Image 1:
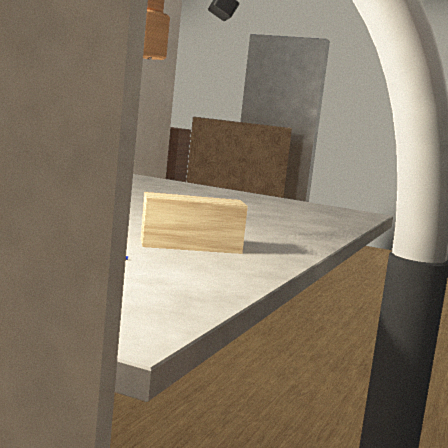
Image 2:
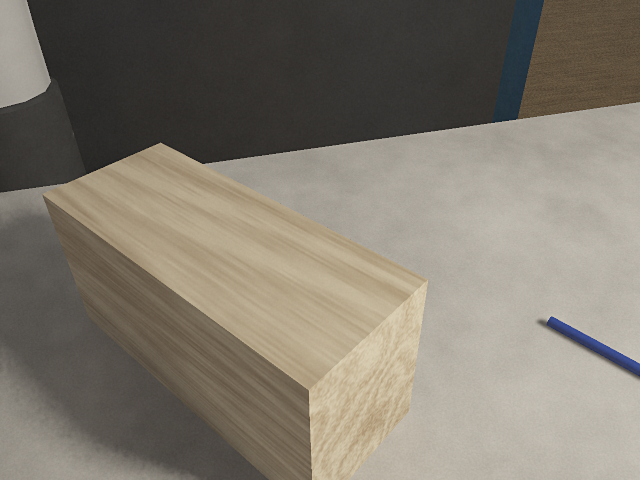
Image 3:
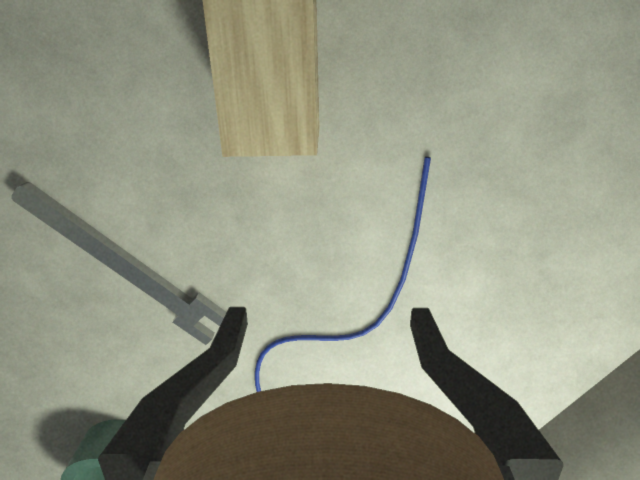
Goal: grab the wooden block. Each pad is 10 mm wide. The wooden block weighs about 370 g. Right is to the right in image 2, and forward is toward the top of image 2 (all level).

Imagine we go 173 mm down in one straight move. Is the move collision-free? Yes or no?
Yes
